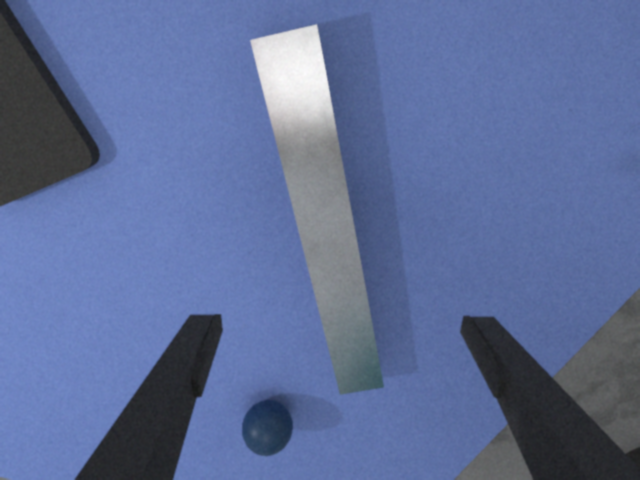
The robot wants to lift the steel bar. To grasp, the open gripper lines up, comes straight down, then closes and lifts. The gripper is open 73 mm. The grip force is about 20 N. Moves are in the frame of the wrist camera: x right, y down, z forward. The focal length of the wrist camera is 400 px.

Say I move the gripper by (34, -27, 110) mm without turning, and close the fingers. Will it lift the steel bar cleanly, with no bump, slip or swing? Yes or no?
No

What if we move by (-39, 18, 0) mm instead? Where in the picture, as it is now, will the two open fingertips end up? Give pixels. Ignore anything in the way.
(95, 380) and (335, 381)

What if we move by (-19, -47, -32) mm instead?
(101, 140) and (426, 145)
